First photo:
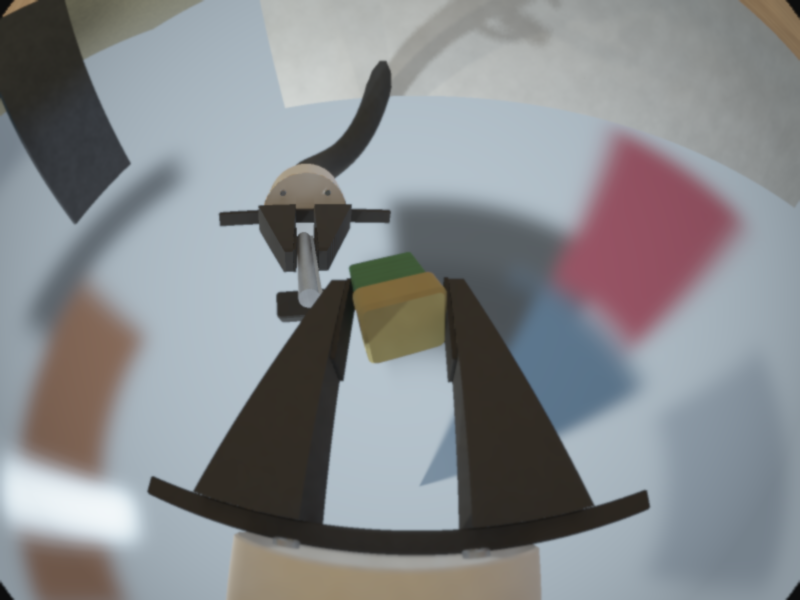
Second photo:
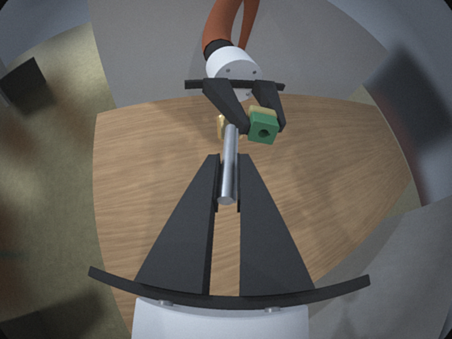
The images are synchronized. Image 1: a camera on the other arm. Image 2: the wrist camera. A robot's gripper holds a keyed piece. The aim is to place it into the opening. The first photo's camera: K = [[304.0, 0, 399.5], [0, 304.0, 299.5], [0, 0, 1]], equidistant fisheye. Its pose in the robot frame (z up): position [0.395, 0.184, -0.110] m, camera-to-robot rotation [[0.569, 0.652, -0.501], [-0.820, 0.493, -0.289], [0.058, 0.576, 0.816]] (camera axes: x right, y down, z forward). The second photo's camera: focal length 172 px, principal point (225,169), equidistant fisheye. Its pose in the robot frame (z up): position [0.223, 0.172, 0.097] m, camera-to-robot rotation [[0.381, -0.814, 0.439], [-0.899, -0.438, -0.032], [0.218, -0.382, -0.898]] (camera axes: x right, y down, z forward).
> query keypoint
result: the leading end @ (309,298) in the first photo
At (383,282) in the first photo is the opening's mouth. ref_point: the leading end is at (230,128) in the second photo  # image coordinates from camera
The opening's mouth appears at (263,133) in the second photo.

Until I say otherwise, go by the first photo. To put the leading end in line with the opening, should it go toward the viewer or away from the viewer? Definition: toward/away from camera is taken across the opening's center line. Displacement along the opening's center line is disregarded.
Toward
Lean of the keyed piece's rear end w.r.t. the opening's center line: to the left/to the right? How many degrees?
Left, 1°
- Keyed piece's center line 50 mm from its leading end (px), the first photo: (304,251)
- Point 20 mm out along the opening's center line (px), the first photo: (372,260)
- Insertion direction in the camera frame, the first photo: [0.29, 0.54, -0.79]
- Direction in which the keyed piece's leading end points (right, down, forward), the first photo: [0.31, 0.53, -0.79]
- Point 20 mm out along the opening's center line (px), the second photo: (266,148)
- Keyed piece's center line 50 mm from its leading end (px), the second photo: (227,173)
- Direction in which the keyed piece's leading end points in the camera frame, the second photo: [0.06, -0.72, 0.69]
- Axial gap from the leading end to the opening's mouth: 7.7 mm
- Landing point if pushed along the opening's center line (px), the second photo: (231,123)
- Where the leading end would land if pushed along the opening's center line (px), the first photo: (310,309)
